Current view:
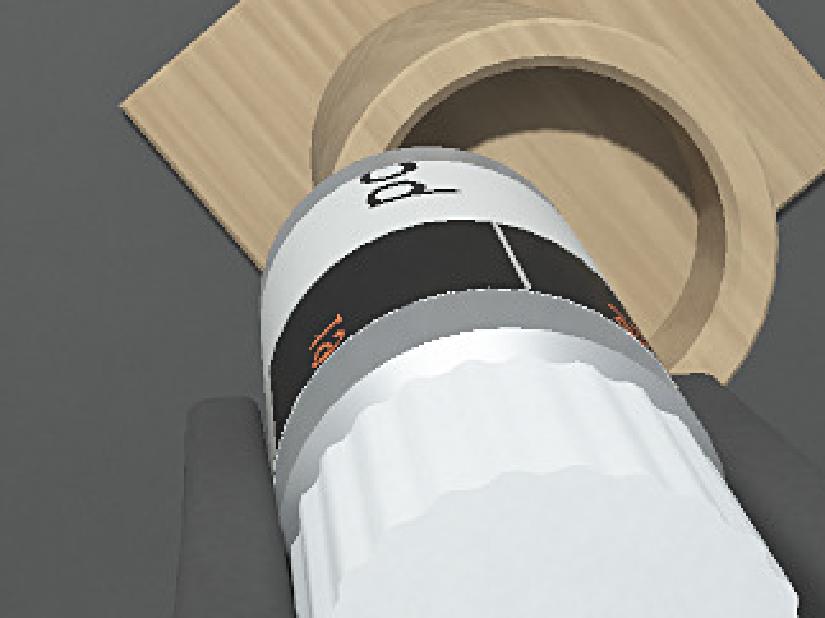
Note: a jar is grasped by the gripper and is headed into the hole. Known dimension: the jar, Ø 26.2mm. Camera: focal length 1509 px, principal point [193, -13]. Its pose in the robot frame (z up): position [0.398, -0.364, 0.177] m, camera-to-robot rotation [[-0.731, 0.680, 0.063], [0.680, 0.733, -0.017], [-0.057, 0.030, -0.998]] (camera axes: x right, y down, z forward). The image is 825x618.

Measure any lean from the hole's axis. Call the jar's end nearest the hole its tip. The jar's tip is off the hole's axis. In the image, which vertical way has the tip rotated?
Up

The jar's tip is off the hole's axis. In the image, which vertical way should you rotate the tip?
Down

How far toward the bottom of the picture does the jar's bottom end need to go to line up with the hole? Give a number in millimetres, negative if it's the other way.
-4

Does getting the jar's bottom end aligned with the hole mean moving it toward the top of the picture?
Yes

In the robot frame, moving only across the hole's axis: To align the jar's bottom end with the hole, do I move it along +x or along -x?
-x

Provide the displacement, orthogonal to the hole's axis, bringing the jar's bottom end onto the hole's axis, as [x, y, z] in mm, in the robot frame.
[-10.4, 4.6, 0.0]

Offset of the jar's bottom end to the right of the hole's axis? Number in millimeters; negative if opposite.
-11

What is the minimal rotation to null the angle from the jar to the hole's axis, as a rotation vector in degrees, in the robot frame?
[9, -5, 0]

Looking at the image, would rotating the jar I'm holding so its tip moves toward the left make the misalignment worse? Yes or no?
Yes

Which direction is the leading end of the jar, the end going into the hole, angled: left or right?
left

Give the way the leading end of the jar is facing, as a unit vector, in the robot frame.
[-0.08, -0.15, -0.99]

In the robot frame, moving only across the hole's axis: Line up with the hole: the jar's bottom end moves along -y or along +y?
+y
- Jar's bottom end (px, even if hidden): [419, 293]
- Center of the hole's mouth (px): [549, 244]
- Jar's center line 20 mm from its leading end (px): [459, 408]
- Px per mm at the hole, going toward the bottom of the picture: 12.1
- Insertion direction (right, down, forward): [0.06, -0.03, 1.00]
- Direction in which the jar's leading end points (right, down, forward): [0.01, -0.19, 0.98]

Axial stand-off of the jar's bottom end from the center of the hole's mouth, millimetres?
Can't tell exactly from nearly end-on: roughly 0 to 13 mm. A look from the side would settle it.
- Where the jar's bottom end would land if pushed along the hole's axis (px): [417, 287]
